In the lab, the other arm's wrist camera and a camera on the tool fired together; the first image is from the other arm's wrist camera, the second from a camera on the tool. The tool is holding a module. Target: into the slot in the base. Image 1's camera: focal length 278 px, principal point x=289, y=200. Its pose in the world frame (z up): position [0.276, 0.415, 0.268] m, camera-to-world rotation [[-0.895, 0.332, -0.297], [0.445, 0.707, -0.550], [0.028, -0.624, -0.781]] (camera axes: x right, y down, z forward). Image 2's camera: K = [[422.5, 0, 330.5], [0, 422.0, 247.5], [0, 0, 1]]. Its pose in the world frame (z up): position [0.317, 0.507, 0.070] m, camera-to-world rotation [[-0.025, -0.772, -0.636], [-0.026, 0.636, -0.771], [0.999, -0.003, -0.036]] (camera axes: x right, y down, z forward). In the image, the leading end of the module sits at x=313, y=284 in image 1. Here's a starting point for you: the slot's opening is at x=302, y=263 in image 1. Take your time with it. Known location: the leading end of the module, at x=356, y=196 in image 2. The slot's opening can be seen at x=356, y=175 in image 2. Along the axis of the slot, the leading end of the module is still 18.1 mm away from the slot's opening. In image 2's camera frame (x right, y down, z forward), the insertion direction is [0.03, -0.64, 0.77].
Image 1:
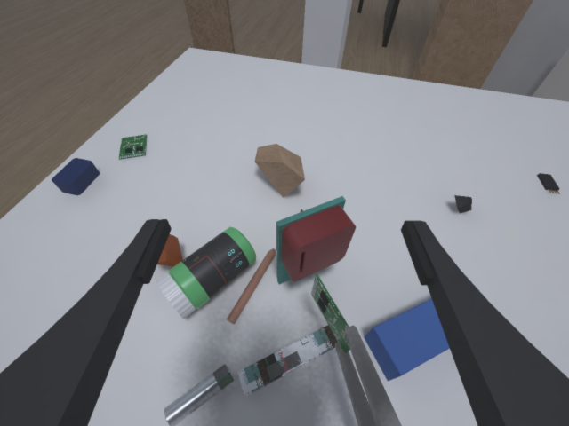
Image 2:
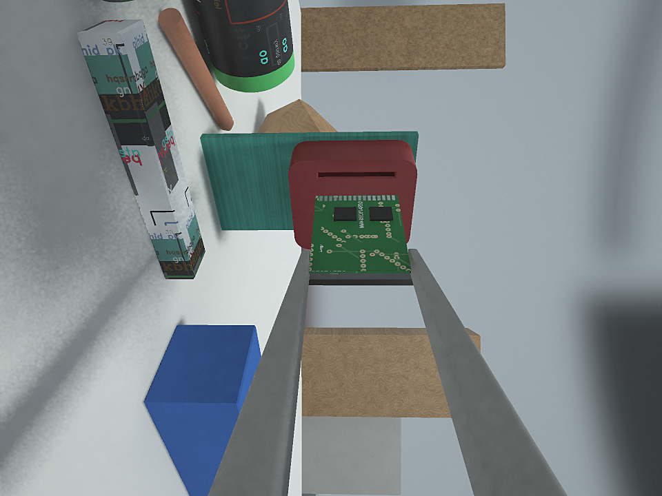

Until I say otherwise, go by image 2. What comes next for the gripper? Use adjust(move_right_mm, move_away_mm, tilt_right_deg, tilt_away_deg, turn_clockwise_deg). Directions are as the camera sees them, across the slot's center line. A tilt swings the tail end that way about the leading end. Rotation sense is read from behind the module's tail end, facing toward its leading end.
adjust(0.2, 0.0, 0, -1, 0)

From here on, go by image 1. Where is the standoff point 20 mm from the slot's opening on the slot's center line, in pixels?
x=315, y=286

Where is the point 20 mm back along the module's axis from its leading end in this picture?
x=328, y=310

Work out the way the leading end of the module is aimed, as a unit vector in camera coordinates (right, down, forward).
[-0.46, -0.70, 0.55]

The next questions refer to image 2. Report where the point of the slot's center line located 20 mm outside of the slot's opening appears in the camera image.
x=357, y=199

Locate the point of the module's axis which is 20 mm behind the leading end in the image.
x=357, y=225

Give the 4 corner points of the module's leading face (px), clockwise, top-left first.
x=315, y=195, x=397, y=194, x=397, y=198, x=315, y=198

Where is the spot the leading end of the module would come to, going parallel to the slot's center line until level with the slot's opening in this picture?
x=355, y=175

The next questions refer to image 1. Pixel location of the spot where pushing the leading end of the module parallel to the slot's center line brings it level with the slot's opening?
x=302, y=263
